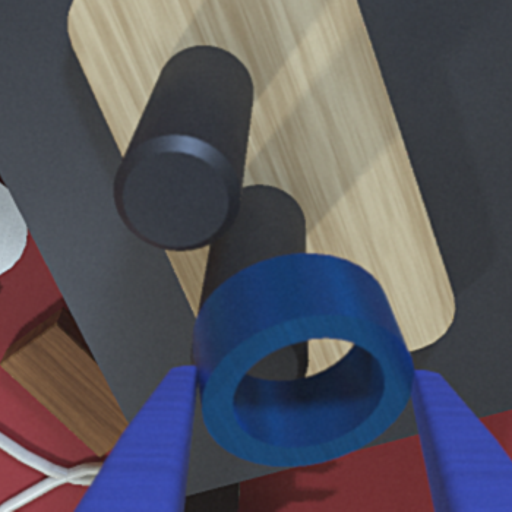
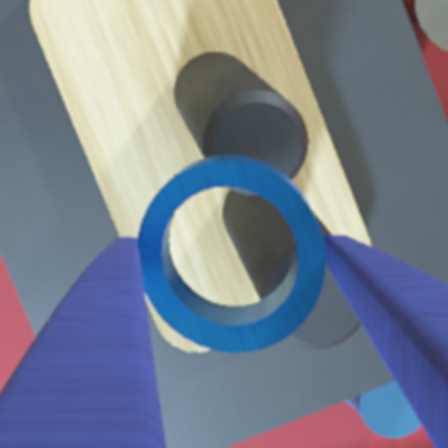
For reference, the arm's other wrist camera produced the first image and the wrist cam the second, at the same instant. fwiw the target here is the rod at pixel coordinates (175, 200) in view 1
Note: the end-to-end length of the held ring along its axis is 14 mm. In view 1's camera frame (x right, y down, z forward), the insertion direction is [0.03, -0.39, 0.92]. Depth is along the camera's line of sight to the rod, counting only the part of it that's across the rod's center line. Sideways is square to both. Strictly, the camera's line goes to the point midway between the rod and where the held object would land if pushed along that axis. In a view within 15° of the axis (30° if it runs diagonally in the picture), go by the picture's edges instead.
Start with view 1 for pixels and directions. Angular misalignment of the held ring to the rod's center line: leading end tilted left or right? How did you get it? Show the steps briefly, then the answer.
Leading end at (291, 329)
10 mm back along its center line: (304, 375)
If it were straight, that would be at (291, 366)
The difference has a component of 14.0 px right
At about 6.48 px/mm, that's 14.0 / 6.48 = 2.2 mm
Its back end leans asin(2.2 / 10) = 13° that way, so its leading end points left
Answer: left

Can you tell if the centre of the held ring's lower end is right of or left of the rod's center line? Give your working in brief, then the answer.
Leading end at (291, 329), rod at (175, 200)
Gap along the axis ≈ 11.3 mm
Pushed straight on, it lands at (292, 293)
Its miss has a component of 127.3 px right
Scale that way ≈ 5.85 px/mm
Offset = 127.3 / 5.85 = 21.8 mm
Answer: right

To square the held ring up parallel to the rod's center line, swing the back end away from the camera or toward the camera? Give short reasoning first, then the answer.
Leading end at (291, 329)
10 mm back along its center line: (304, 375)
If it were straight, that would be at (291, 366)
The difference has a component of 8.9 px away from the camera
At about 5.42 px/mm, that's 8.9 / 5.42 = 1.6 mm
Its back end leans asin(1.6 / 10) = 9° that way, so its leading end points toward the camera
Answer: toward

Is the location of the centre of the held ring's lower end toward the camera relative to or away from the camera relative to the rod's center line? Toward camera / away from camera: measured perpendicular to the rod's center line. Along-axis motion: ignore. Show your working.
View 1: leading end at (291, 329), rod at (175, 200)
View 2: leading end at (231, 241), rod at (320, 302)
Let g be the gap along the axis, d the offset away from view 1's camera, and s the offset to the right in view 1
s ≈ 21.8 mm
In view 1 it looks 15.5 mm out along the axis: 0.45 g + 0.88 d - 0.14 s = 15.5
In view 2 it looks -17.1 mm out along the axis: 0.47 g - 0.7 d - 0.54 s = -17.1
Solving: g = 11.4 mm, d = 15.3 mm
Answer: away

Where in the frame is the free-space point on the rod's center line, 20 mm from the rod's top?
(159, 258)

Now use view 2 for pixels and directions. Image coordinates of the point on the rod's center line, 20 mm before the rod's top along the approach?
(350, 349)

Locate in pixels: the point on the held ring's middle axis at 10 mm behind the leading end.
(229, 251)

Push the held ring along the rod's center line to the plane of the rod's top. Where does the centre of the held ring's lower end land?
(221, 221)

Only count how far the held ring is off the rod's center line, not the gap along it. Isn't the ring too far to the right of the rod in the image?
No

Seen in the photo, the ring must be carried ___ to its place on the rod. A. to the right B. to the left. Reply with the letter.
A

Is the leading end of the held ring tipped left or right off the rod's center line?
right

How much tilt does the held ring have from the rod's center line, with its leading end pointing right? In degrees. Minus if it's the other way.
+5
